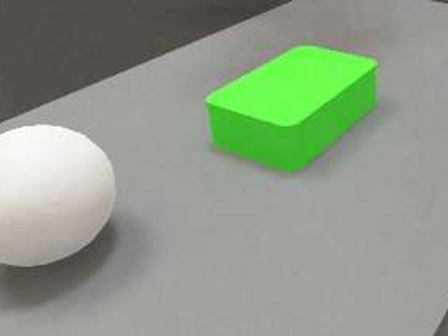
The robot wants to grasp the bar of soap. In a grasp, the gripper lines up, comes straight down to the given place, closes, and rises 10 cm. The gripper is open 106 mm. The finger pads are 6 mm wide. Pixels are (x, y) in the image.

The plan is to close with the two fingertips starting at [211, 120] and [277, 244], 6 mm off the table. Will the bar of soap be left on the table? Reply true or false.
true
